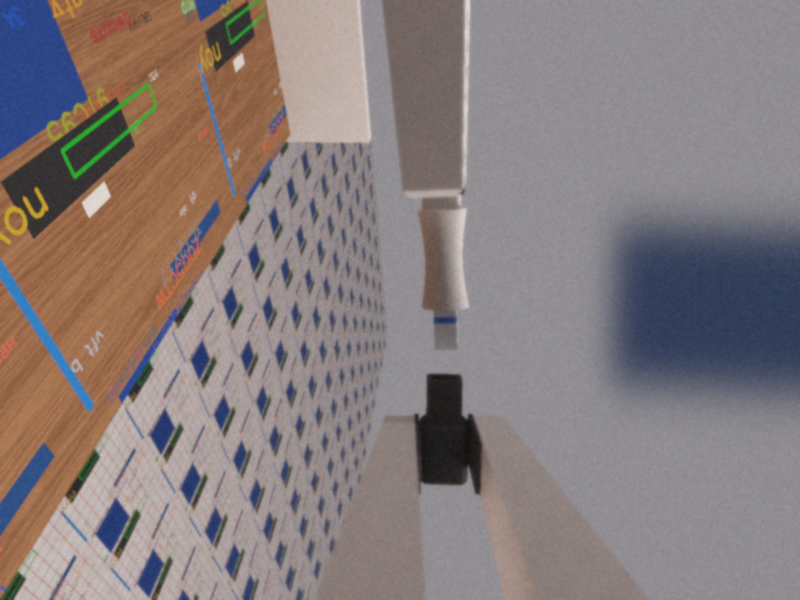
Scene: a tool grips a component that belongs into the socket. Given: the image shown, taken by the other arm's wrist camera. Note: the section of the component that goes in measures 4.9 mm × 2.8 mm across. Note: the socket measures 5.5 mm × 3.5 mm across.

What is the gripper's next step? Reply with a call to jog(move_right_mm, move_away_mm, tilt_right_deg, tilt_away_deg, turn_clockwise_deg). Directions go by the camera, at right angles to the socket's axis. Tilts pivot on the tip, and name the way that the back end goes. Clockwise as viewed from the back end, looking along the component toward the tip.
jog(-0.4, 3.2, 3, 5, -5)
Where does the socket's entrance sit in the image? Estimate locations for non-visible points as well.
(444, 377)
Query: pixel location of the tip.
(446, 347)
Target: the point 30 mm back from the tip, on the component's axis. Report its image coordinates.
(441, 208)
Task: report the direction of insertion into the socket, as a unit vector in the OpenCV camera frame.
[0.00, 0.99, 0.15]
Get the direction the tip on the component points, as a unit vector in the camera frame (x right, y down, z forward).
[0.05, 0.97, 0.22]
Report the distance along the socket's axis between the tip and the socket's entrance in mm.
7.6 mm
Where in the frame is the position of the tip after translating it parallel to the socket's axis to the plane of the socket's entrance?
(446, 381)
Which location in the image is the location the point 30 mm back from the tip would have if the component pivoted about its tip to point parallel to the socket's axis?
(448, 207)
